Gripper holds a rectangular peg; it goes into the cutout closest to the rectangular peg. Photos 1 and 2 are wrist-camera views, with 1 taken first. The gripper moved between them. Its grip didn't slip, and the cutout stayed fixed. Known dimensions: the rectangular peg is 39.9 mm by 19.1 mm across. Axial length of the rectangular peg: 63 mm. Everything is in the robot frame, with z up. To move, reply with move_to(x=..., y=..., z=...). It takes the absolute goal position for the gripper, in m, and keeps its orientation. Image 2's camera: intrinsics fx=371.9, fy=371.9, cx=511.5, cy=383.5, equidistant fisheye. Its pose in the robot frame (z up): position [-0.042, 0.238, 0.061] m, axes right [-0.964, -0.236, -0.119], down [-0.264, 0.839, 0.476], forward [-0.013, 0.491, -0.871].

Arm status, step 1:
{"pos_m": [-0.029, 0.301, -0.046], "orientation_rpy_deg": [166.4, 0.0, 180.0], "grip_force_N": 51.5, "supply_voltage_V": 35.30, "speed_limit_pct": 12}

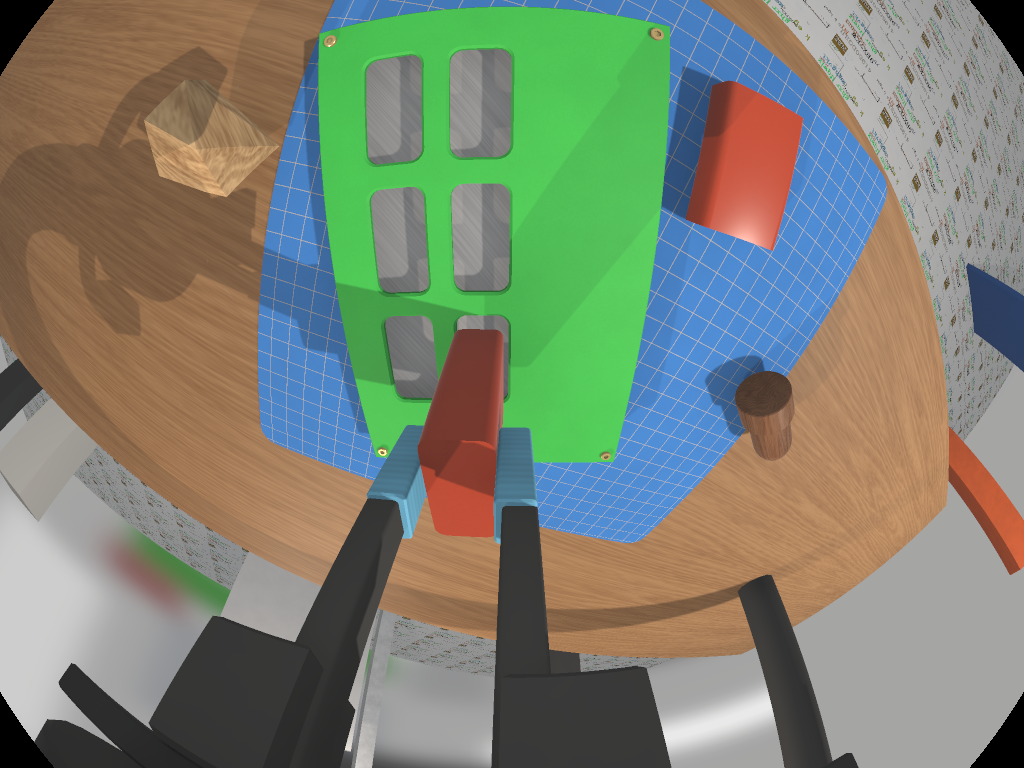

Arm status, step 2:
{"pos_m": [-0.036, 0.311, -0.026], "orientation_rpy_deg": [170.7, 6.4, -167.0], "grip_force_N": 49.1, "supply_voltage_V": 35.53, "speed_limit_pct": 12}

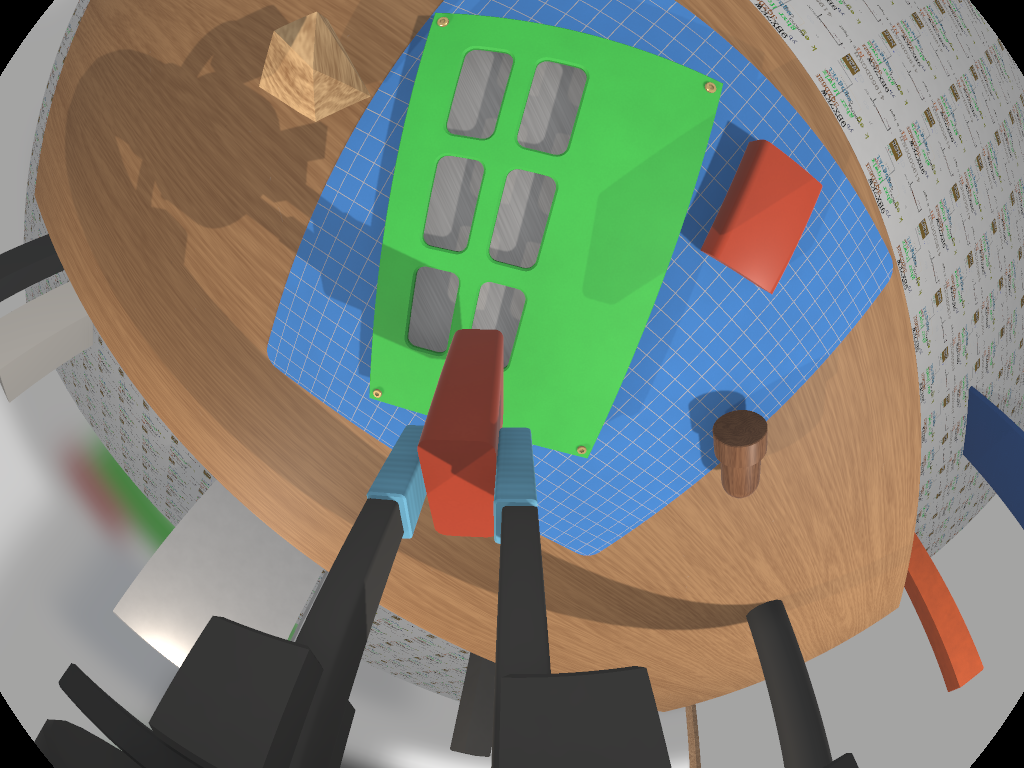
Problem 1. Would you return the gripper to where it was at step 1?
move_to(x=-0.029, y=0.301, z=-0.046)
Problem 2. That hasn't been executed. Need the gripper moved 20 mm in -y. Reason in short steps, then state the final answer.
Now at [-0.036, 0.311, -0.026]
Move by [0.000, -0.020, 0.000]
x: -0.036 + 0.000 = -0.036
y: 0.311 - 0.020 = 0.291
z: -0.026 + 0.000 = -0.026
=> move_to(x=-0.036, y=0.291, z=-0.026)
